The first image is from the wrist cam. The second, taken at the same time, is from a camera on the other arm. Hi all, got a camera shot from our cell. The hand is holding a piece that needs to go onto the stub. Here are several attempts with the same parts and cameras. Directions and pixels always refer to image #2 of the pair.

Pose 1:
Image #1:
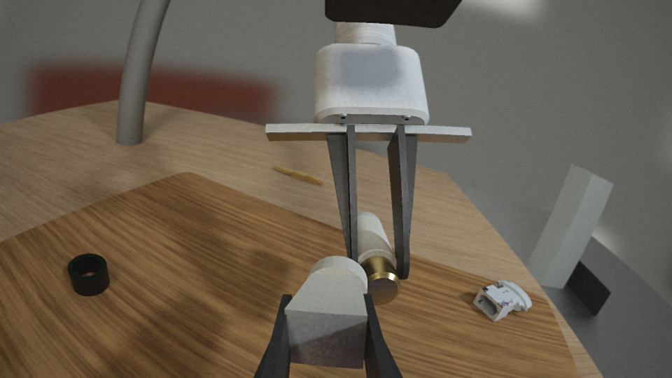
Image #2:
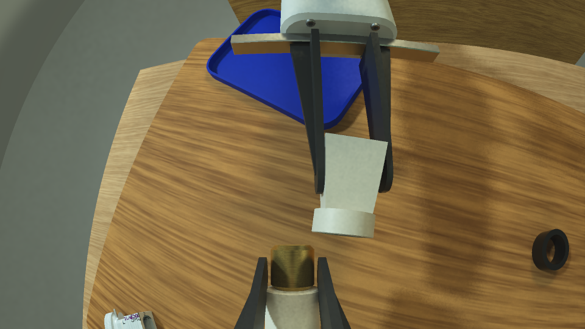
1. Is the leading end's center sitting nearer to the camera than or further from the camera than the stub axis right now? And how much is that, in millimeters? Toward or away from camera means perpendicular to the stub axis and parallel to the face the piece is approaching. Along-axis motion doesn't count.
nearer, 7.2 mm
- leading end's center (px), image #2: [342, 235]

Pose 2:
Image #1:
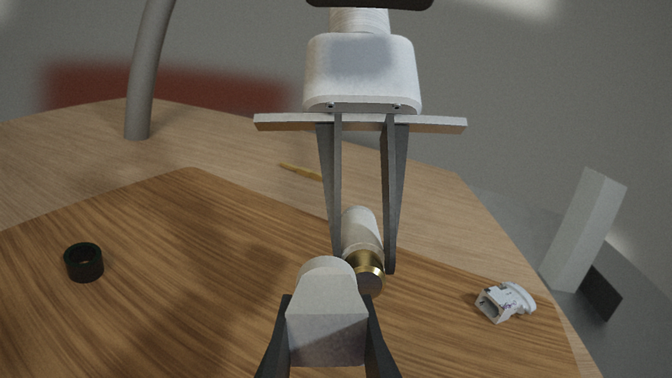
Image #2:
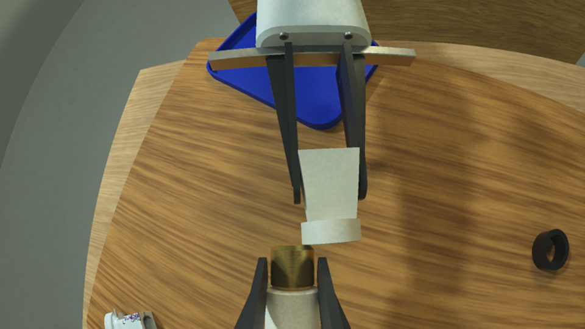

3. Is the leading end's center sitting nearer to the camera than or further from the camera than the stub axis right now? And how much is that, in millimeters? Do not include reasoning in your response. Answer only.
nearer, 2.0 mm
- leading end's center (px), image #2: [331, 242]

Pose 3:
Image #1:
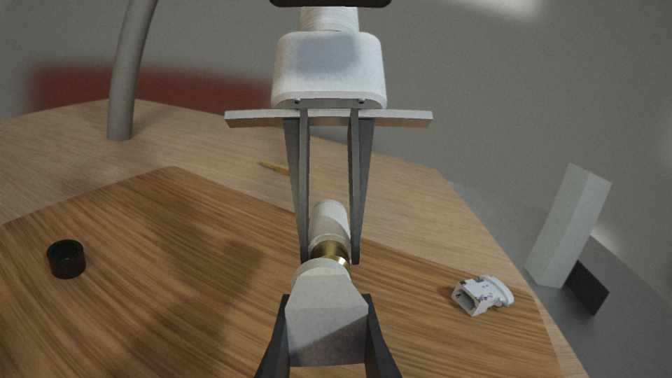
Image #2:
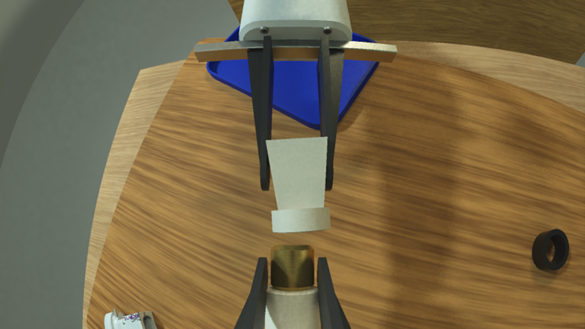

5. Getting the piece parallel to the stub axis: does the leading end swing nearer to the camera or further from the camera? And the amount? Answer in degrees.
nearer, 4.9 degrees

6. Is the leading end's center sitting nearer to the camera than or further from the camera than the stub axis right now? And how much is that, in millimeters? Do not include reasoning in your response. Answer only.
further, 0.6 mm
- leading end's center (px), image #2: [301, 230]

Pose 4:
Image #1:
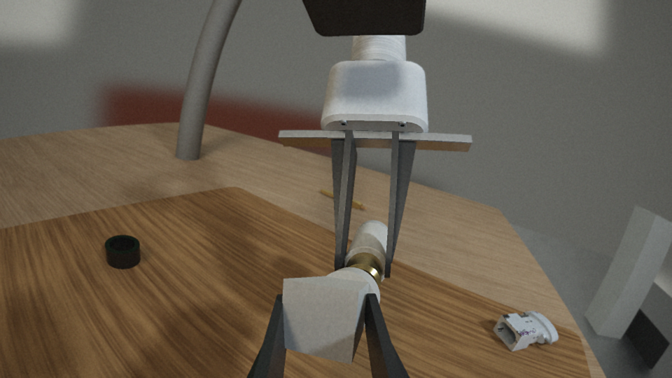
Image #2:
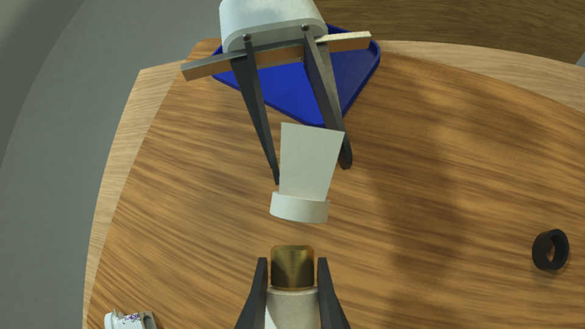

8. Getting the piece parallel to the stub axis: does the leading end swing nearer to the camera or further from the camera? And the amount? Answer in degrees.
nearer, 13.6 degrees

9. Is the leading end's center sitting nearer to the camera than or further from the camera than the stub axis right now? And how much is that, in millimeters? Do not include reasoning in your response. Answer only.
0.0 mm
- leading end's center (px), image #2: [298, 217]

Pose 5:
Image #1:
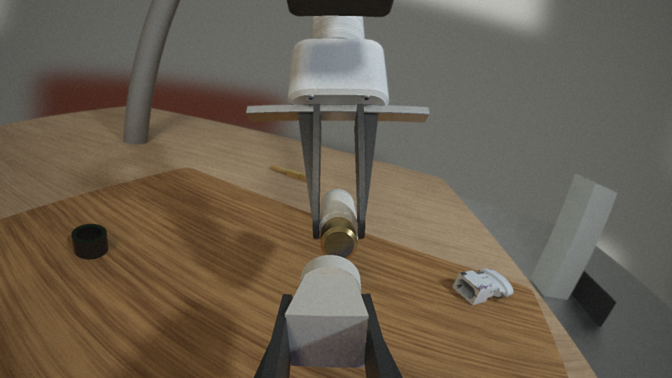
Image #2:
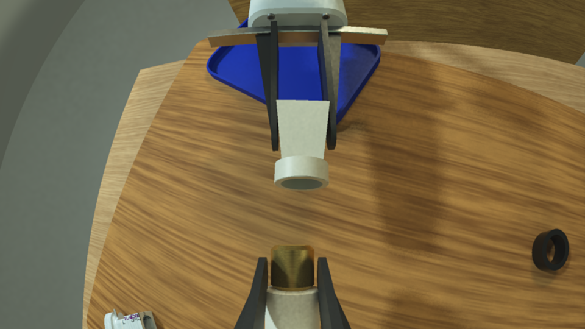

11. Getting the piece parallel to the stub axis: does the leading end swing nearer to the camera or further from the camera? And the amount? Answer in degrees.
further, 4.2 degrees

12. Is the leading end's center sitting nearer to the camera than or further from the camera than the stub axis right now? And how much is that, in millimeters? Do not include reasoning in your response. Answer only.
further, 4.4 mm
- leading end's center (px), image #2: [301, 184]

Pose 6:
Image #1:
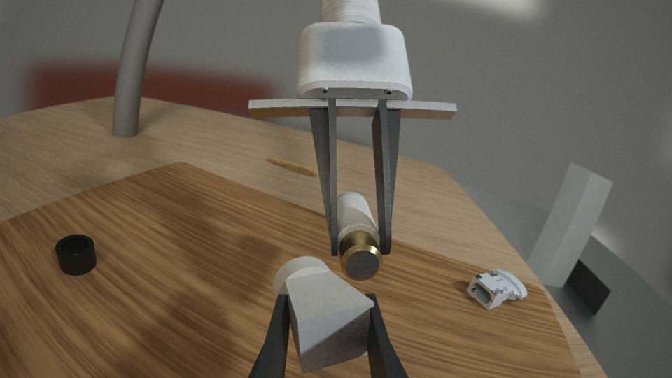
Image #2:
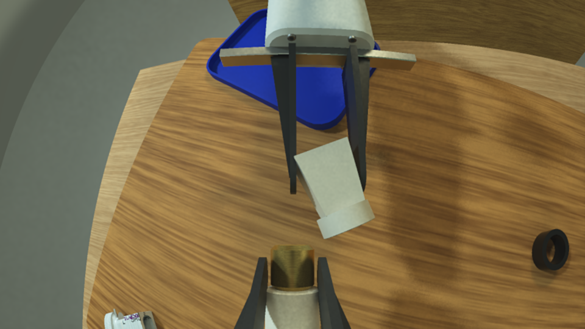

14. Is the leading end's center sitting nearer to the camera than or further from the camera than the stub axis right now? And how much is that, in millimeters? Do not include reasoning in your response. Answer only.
further, 7.2 mm
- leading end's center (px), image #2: [349, 228]
